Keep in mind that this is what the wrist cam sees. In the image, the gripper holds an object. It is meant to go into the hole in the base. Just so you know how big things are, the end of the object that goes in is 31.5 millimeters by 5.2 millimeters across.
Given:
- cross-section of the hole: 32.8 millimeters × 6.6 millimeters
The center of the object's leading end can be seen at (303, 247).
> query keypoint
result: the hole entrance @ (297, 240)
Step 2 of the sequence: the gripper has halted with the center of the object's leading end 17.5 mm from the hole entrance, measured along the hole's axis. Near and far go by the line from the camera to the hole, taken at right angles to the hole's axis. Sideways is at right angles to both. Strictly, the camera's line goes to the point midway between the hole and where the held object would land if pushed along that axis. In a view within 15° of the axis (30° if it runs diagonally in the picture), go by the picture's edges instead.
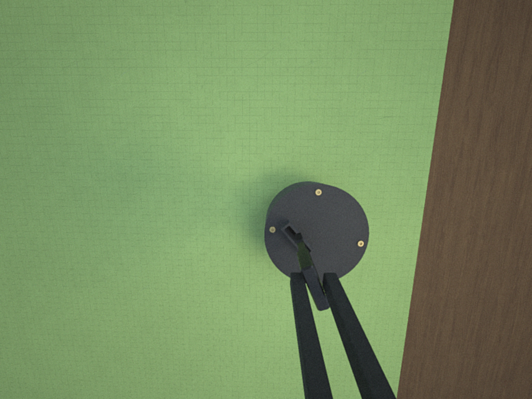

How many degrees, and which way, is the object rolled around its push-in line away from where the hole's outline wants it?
18° clockwise.
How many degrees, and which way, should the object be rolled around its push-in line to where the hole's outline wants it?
18° counterclockwise.
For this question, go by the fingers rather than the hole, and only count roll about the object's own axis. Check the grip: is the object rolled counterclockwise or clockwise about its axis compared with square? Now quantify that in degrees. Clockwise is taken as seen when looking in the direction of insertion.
22° counterclockwise
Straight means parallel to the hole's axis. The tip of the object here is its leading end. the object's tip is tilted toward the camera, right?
yes
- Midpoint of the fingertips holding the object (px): (312, 277)
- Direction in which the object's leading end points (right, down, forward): [0.02, -0.33, 0.95]
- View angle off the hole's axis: 23°
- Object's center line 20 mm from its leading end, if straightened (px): (308, 258)
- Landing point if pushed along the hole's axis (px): (300, 239)
